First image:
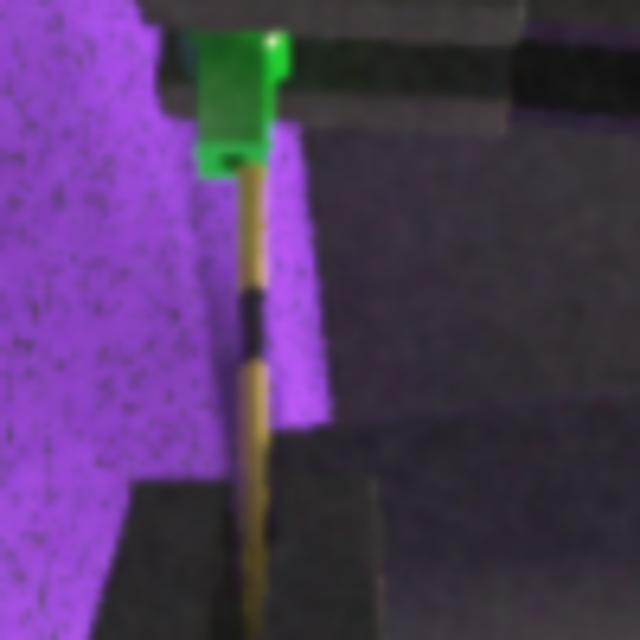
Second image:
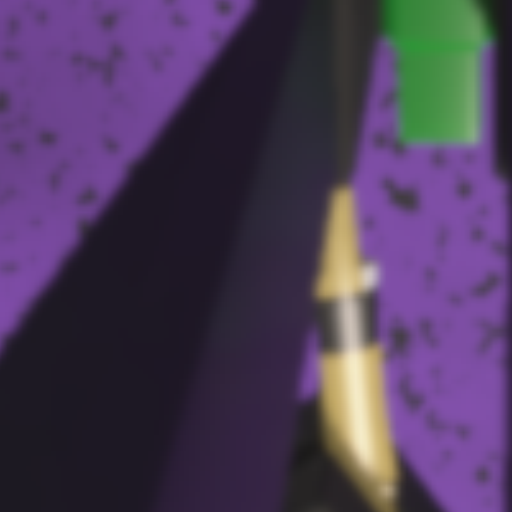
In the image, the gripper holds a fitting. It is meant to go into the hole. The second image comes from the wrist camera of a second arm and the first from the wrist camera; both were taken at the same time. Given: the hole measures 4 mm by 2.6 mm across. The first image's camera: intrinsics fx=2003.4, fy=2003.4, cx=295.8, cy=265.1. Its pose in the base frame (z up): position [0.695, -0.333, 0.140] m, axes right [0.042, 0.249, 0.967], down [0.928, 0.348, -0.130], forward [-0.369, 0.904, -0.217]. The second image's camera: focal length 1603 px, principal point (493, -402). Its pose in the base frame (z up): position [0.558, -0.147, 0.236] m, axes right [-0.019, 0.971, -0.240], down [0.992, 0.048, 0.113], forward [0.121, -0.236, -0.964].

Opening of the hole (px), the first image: (233, 162)
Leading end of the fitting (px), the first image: (250, 171)
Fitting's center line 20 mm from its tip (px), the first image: (252, 420)
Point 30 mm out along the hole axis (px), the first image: (228, 511)
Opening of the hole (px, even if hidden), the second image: (440, 126)
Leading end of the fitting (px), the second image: (334, 186)
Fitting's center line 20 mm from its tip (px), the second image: (353, 385)
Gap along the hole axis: 5.0 mm
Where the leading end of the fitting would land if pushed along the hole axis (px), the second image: (333, 135)
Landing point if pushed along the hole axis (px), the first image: (251, 113)

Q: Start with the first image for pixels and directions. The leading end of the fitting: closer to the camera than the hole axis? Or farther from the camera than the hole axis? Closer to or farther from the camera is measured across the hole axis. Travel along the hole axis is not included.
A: Closer

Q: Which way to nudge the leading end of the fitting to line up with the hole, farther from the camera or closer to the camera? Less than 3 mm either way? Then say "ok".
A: Farther

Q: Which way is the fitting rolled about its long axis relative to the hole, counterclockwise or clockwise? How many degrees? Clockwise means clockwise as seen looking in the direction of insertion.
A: Can't tell exactly from this view: somewhere between 42.0° clockwise and 6.0° clockwise. I'd look again from closer, or from another side.

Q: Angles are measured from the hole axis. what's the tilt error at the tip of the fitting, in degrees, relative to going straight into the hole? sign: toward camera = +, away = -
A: +4.5°

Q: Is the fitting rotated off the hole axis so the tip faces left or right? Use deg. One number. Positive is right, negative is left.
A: -1.0

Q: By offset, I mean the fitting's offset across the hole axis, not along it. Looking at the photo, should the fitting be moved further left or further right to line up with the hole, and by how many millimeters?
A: Further left, 1.4 mm

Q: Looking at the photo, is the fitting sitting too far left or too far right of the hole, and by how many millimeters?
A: Too far right, 1.4 mm
